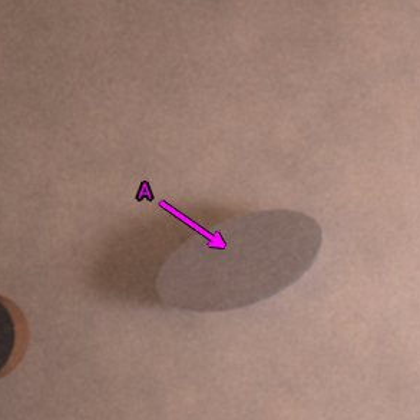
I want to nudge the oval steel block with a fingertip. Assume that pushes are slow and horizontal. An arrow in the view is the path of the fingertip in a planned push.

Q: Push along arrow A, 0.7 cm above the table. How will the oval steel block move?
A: It slides along with almost no turn.
